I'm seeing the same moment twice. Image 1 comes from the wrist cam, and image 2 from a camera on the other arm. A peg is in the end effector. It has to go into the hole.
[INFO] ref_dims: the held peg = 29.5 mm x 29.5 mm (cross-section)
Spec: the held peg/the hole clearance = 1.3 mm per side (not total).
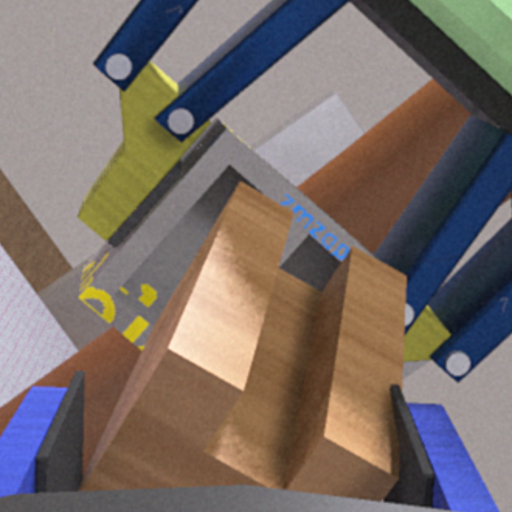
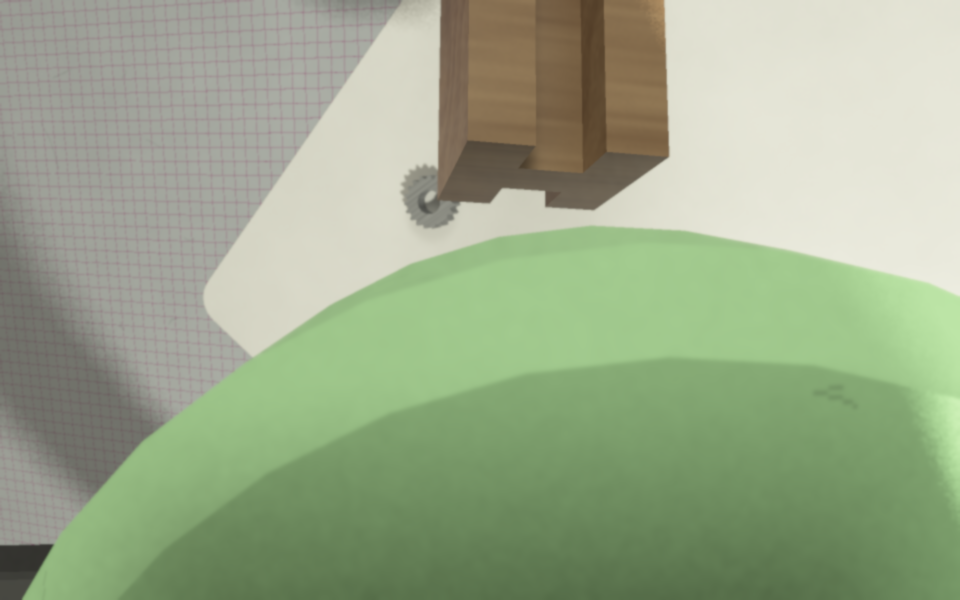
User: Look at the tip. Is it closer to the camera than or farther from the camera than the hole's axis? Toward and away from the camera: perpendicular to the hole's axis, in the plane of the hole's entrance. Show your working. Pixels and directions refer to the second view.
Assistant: The second view: tip at (541, 180), hole at (539, 352)
The first view: tip at (277, 300), hole at (236, 284)
Let g be the gap along the axis, d the offset away from the second view's camera, and s the offset to the right in the second view
s ≈ 0.9 mm
In the second view it looks 27.4 mm out along the axis: 0.96 g + 0.29 d = 27.4
In the first view it looks 4.9 mm across the axis (right is positive): -0.93 d - 0.38 s = 4.9
Solving: g = 30.2 mm, d = -5.6 mm
Final answer: closer
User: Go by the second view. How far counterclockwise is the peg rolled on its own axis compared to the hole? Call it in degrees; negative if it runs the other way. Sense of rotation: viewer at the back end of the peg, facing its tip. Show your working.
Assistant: Across its tip, its midline runs from (450, 174) to (627, 187)
Matched to the hole, that would run from (449, 180) to (633, 181)
So it's rolled about 13° counterclockwise
Final answer: 13
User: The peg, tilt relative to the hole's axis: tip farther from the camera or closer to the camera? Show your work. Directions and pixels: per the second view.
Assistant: If it were straight, the peg would be seen about 88° from end-on
It's seen about 108° from end-on
Its back end leans 108 - 88 = 20° farther from the camera, so its tip points closer to the camera
Final answer: closer
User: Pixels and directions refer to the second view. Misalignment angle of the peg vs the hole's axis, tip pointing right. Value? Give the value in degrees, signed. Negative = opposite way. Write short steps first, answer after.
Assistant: Tip at (541, 180)
20 mm back along its center line: (540, 63)
If it were straight, that would be at (538, 49)
The difference has a component of 1.5 px right
At about 6.29 px/mm, that's 1.5 / 6.29 = 0.2 mm
Its back end leans asin(0.2 / 20) = 1° that way, so its tip points left
Final answer: -1
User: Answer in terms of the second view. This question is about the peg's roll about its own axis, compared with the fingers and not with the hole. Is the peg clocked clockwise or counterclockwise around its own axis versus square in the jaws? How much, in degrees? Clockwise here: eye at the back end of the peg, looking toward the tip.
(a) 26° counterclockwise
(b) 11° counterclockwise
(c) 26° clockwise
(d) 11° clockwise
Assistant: c
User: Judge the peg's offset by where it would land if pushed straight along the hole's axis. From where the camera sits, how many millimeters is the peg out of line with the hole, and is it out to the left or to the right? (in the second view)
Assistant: 0.9 mm, to the right
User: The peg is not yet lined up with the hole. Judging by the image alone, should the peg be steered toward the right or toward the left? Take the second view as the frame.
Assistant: Toward the left
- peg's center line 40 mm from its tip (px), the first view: (236, 450)
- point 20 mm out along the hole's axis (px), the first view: (248, 312)
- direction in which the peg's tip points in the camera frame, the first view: [0.16, -0.33, 0.93]
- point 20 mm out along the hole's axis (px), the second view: (537, 240)
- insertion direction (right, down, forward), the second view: [0.04, 0.98, 0.21]
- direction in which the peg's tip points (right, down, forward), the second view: [-0.01, 0.99, -0.13]
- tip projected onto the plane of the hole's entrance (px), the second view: (544, 361)
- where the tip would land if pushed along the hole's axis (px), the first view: (255, 260)
